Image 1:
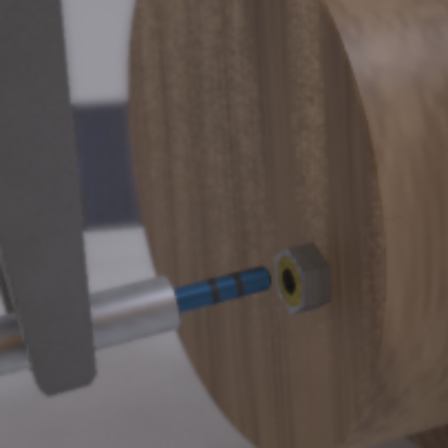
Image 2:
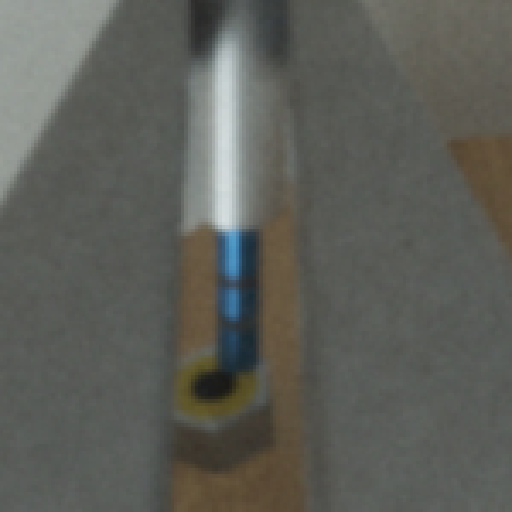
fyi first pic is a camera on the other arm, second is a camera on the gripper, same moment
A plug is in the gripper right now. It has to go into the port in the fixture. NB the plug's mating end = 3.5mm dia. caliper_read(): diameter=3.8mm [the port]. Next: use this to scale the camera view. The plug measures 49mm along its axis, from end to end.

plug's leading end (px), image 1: (268, 276)
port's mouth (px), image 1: (289, 281)
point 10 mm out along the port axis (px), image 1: (222, 295)
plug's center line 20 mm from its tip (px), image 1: (126, 313)
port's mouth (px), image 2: (213, 386)
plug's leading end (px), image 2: (238, 366)
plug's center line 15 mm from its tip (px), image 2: (238, 190)
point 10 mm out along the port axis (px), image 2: (198, 278)
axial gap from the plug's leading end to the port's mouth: 2.0 mm
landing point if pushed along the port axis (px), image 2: (241, 387)
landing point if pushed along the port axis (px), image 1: (281, 274)
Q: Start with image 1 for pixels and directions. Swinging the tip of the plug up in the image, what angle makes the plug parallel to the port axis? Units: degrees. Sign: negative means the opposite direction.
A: -2.4
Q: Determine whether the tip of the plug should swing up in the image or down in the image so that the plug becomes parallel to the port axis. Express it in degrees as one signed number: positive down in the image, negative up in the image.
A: 2.4
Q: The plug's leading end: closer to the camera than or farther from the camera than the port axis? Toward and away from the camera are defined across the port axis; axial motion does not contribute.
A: farther
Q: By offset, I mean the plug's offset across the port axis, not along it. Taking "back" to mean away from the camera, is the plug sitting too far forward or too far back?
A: too far back
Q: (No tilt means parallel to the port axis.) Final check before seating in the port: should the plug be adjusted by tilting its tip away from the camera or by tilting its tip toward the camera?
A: It should be adjusted by tilting its tip 8.1° away from the camera.
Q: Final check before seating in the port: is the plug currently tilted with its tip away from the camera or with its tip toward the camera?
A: It is tilted with its tip 8.1° toward the camera.
